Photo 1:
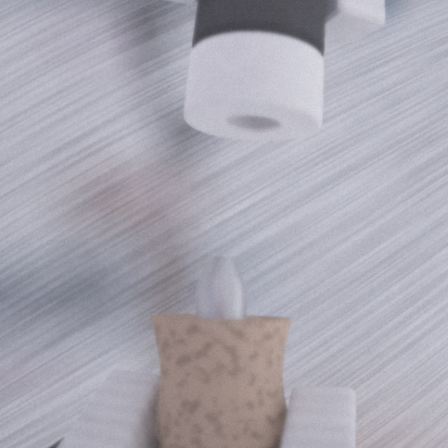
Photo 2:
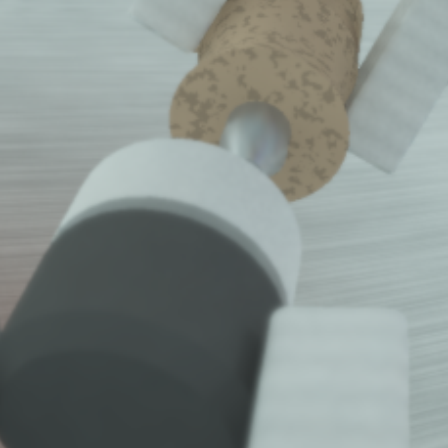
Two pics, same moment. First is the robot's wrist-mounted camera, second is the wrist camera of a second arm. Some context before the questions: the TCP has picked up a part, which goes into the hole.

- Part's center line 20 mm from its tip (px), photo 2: [273, 75]
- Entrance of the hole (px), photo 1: [252, 124]
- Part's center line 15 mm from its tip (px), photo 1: [221, 369]
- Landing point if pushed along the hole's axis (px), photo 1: [228, 128]
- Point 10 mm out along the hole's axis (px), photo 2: [209, 175]
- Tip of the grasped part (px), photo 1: [221, 257]
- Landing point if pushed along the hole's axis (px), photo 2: [215, 276]
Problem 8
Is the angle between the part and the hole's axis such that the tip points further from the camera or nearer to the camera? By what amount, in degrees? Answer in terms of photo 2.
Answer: 3° further
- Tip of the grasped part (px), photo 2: [246, 172]
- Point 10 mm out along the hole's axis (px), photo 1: [248, 199]
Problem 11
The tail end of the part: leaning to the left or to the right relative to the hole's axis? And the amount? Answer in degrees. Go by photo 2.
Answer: 1° left
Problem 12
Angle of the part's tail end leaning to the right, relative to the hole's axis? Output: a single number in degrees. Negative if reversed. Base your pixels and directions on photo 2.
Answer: -1
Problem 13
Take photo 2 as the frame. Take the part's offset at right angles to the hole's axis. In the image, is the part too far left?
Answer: No
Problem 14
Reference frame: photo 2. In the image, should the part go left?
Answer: Yes
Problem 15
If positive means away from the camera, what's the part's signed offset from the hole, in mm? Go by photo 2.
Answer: +2.9 mm
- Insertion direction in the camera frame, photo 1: [0.02, -0.99, 0.16]
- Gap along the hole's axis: 17.5 mm
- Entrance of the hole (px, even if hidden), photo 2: [187, 236]
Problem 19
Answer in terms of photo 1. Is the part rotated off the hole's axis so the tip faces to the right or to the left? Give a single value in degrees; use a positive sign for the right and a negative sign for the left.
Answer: -1
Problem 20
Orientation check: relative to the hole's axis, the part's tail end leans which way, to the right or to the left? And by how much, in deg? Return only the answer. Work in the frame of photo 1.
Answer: 1° right
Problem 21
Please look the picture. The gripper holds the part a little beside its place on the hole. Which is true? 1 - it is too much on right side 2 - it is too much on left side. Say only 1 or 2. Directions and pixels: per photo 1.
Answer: 2
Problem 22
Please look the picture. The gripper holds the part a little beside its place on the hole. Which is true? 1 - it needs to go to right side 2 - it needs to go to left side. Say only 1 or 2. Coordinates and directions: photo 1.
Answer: 1
